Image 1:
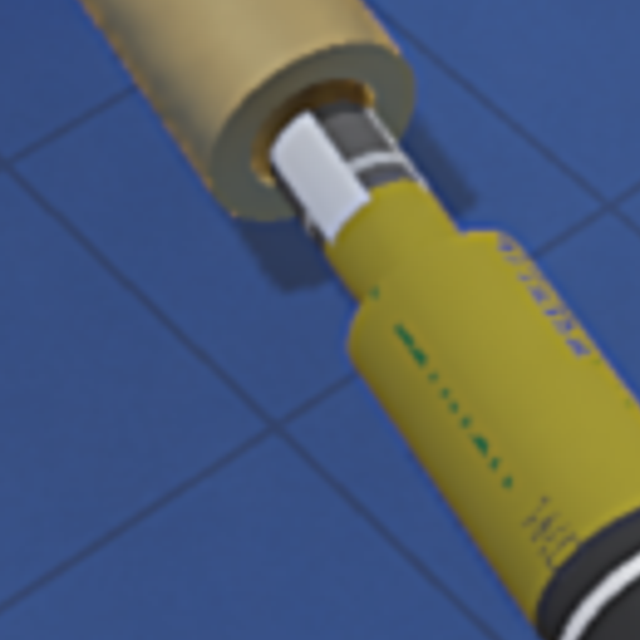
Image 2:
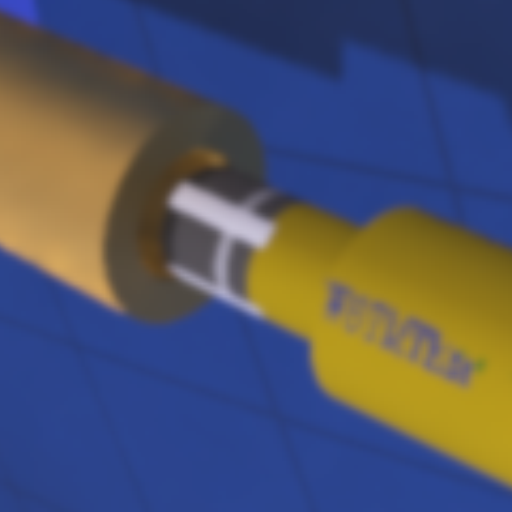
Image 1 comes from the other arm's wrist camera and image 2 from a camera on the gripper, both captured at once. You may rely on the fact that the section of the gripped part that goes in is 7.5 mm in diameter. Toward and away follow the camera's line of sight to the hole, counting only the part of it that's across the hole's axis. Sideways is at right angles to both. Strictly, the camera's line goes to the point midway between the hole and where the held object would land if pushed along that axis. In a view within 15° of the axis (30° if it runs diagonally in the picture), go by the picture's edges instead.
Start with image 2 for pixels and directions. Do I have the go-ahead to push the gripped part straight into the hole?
Yes. It's lined up and straight, so slide it straight in.
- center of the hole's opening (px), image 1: [313, 132]
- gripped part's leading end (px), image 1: [320, 145]
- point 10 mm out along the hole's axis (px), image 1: [390, 240]
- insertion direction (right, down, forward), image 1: [-0.47, -0.64, 0.61]
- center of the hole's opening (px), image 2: [187, 215]
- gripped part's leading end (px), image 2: [201, 219]
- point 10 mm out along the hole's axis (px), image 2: [304, 271]
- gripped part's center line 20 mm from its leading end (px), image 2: [449, 336]
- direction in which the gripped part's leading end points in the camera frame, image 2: [-0.85, -0.31, 0.43]
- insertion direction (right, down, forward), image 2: [-0.85, -0.31, 0.43]
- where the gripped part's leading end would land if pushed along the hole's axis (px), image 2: [190, 214]
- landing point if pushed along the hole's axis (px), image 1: [313, 134]
